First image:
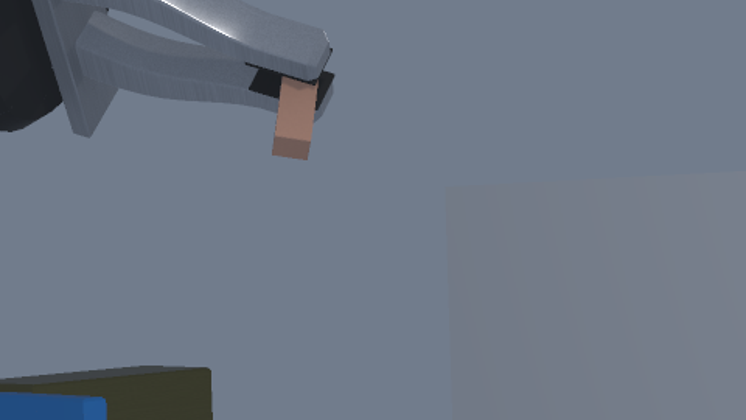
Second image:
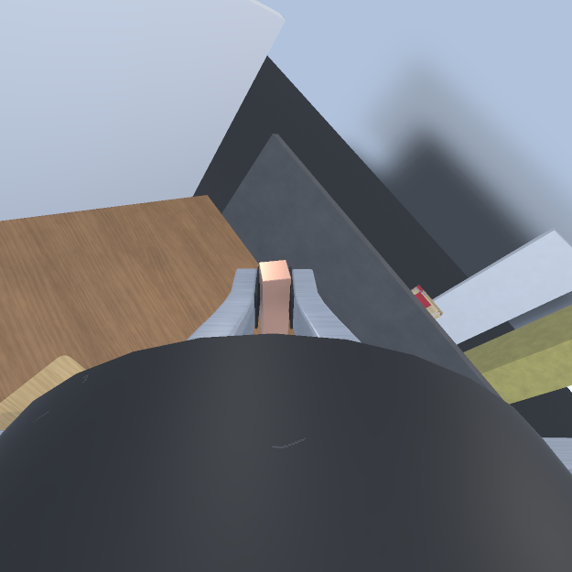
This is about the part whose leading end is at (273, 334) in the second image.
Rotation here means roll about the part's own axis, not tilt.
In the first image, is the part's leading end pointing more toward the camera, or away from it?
Toward
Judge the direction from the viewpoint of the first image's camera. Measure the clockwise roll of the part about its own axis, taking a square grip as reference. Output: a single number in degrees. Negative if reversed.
+10
